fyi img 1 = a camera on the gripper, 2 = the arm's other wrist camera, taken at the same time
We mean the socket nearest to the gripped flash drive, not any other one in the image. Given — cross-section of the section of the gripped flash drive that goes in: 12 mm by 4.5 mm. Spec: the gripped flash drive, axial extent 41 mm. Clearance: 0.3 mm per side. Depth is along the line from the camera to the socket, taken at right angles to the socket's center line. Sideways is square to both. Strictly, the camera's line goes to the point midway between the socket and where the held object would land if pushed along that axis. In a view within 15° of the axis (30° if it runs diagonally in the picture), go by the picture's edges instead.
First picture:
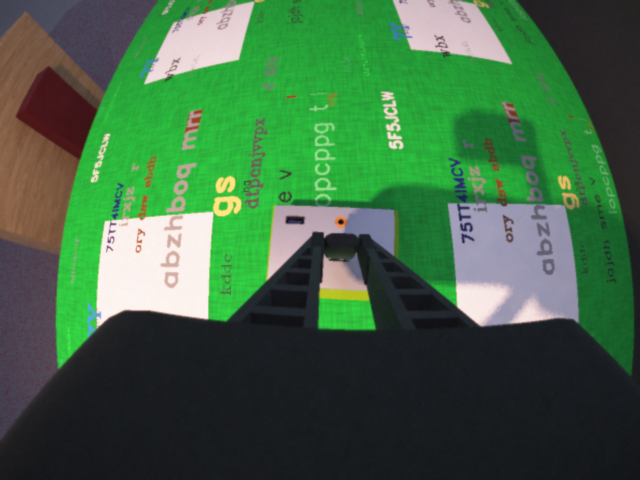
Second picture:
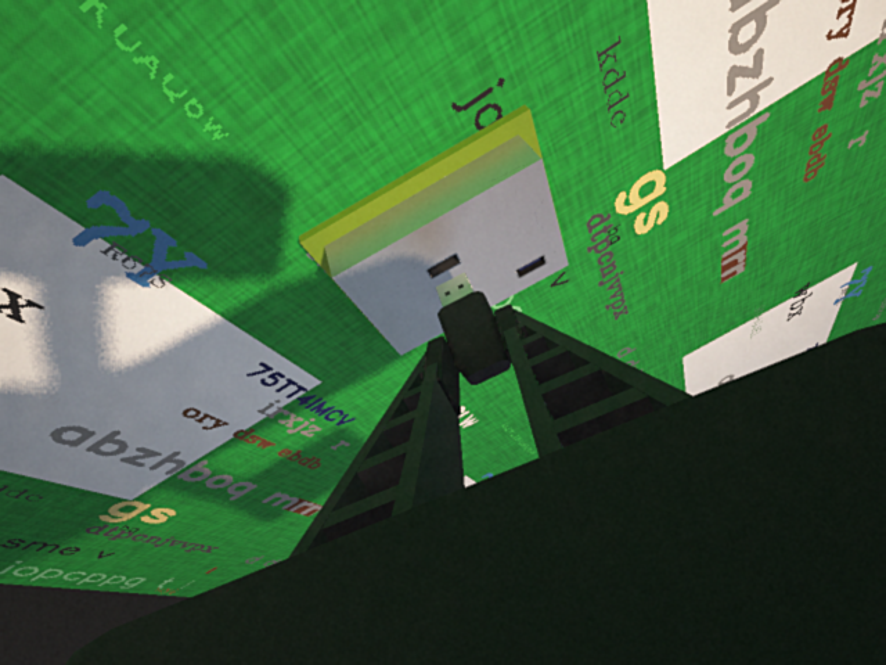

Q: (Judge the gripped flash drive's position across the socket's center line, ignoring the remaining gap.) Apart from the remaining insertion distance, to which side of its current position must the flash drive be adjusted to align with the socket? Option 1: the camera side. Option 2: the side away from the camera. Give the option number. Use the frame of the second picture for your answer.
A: 2
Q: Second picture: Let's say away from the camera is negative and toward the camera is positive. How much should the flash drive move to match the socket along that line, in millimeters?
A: -1.2 mm
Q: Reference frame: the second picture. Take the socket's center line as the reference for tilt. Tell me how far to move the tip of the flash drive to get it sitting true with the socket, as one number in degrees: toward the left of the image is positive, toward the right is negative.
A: 3°
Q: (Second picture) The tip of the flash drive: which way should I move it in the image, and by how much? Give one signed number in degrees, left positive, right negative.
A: 3°
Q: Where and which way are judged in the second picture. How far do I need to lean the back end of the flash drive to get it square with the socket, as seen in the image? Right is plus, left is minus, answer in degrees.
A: 3°
